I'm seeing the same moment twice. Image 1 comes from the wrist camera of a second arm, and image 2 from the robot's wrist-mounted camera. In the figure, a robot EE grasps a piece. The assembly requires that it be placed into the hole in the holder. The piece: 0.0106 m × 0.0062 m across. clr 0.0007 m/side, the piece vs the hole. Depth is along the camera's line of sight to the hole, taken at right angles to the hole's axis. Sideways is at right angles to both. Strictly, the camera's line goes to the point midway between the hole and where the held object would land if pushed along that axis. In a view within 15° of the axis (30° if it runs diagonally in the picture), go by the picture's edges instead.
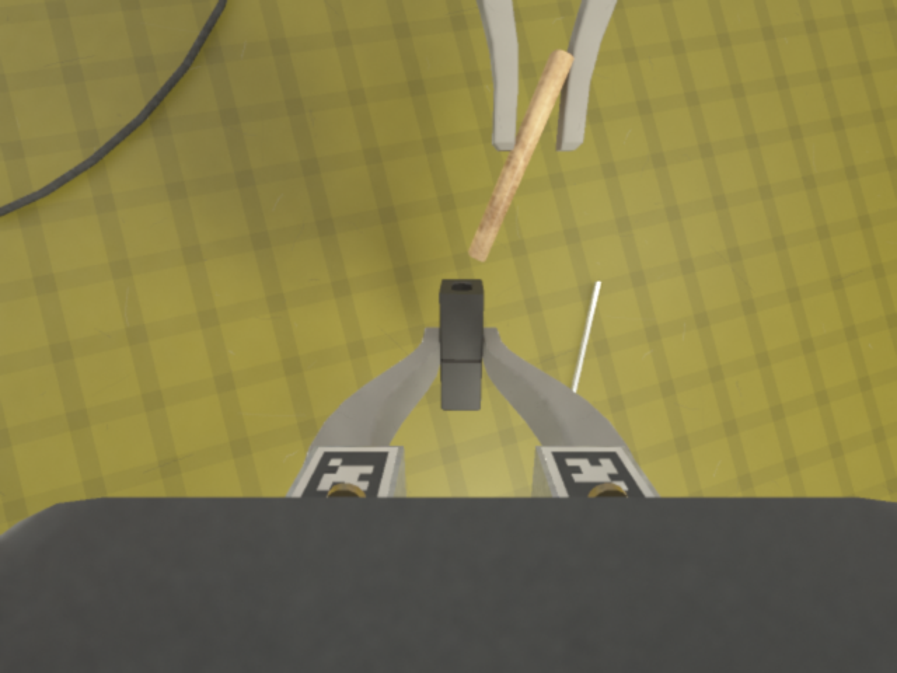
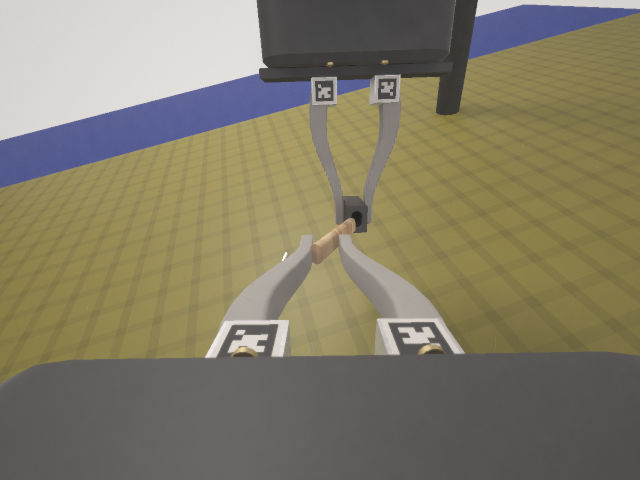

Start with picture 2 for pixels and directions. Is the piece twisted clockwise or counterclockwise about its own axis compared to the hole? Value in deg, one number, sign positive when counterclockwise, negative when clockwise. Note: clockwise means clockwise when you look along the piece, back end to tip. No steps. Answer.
5
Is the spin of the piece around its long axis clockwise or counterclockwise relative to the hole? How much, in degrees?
Counterclockwise, 5°
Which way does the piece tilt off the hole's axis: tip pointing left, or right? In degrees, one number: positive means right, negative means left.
19
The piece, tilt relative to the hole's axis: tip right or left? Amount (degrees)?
Right, 19°
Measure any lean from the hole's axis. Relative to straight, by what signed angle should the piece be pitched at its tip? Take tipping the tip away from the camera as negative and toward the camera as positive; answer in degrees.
+11°
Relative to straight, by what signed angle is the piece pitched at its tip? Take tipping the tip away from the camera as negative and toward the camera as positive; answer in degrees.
-11°
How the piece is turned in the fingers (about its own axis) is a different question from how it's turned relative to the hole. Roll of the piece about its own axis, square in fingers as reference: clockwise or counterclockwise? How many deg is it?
Counterclockwise, 5°
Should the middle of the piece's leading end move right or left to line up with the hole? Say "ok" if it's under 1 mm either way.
Right
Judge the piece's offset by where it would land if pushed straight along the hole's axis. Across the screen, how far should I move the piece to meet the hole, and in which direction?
5.4 mm to the right
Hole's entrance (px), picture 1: [461, 286]
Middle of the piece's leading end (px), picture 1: [476, 256]
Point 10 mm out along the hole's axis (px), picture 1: [461, 259]
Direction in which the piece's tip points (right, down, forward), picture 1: [-0.37, 0.84, 0.40]
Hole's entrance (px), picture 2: [356, 219]
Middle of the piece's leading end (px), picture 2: [351, 225]
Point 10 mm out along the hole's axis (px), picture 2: [358, 223]
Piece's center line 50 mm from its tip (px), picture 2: [325, 246]
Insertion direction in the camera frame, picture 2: [-0.01, -0.32, 0.95]
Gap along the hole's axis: 10.7 mm
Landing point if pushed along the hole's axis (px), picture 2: [349, 221]
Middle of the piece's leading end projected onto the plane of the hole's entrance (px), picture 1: [475, 285]
